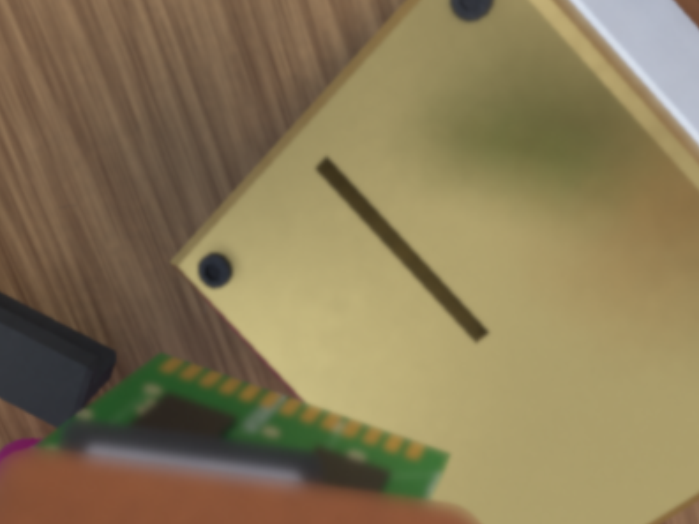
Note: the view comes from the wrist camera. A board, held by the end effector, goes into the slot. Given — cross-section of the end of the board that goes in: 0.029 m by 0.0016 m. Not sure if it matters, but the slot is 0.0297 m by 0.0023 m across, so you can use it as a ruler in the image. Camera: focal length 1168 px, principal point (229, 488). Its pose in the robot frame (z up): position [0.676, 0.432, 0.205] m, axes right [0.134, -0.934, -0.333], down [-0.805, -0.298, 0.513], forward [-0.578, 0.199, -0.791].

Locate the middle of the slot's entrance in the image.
(402, 250)
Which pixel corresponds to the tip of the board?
(300, 408)
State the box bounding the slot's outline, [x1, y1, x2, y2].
[314, 155, 489, 343]
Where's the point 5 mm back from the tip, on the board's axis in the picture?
(284, 426)
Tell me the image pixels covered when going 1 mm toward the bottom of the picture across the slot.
7.8
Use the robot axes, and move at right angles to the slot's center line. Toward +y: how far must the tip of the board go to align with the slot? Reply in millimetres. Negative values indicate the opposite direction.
3
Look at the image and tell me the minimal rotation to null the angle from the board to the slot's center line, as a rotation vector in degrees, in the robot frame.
[-3, -5, 1]
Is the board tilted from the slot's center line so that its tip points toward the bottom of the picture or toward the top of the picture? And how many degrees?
Down, 4.8°
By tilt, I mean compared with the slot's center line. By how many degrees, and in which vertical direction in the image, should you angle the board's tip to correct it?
4.8° up
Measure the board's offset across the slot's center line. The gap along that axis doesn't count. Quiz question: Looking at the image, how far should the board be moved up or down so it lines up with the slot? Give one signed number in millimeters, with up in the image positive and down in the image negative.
+2 mm
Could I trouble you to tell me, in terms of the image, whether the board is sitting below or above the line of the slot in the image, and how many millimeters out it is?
Below, 2 mm
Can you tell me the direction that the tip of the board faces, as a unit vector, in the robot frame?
[-0.14, -0.03, -0.99]
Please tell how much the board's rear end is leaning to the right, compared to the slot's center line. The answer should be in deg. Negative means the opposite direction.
3.5
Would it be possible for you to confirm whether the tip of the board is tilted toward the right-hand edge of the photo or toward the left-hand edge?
It is tilted toward the left-hand edge.
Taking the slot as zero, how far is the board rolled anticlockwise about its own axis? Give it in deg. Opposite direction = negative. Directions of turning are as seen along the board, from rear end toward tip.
30.3
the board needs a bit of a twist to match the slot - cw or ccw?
cw
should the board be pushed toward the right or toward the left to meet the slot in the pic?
toward the left
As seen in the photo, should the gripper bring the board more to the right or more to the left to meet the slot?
It should bring it more to the left.
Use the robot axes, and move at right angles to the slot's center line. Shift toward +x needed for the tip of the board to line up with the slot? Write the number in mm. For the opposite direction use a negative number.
1
